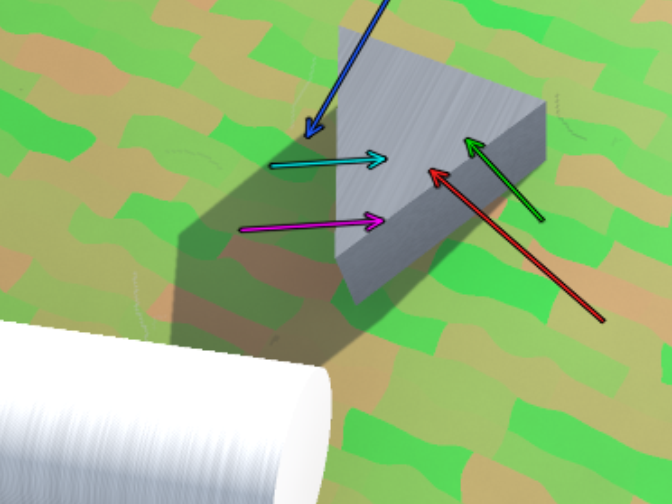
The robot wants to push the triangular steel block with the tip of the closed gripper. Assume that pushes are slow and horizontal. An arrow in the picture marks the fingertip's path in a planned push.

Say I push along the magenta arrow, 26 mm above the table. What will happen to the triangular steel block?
It slides, and turns counterclockwise by about 35° (seen from above).
